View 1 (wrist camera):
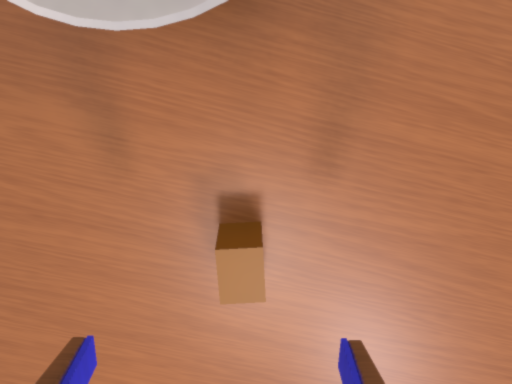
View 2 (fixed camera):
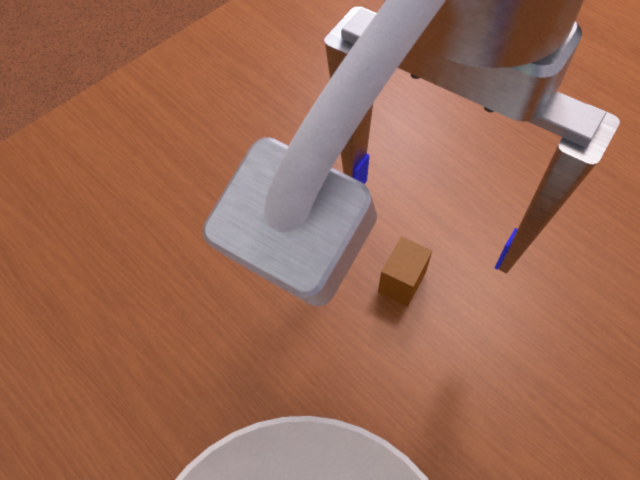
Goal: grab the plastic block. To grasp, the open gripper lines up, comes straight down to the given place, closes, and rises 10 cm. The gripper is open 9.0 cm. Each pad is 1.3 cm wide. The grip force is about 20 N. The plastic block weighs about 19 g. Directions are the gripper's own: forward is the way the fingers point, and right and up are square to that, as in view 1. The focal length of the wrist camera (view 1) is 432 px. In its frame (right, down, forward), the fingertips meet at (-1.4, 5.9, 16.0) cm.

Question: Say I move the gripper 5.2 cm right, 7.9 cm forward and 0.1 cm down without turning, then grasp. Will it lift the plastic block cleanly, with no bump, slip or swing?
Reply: No.
